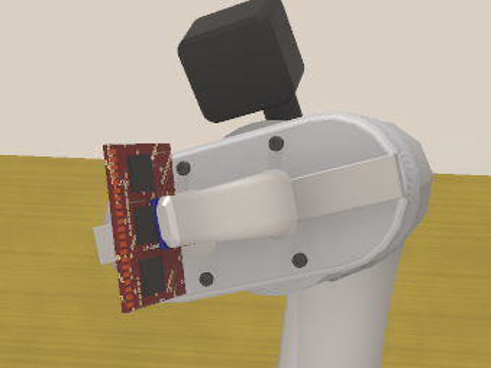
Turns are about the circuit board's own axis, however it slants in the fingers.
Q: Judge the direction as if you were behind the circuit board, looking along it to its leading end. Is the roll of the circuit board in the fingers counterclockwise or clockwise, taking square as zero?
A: counterclockwise
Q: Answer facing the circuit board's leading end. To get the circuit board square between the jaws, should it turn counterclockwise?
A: yes
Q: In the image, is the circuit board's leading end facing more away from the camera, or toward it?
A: toward
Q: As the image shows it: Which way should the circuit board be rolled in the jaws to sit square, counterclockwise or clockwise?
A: counterclockwise
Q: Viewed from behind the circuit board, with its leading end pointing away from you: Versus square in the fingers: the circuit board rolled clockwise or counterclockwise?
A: counterclockwise
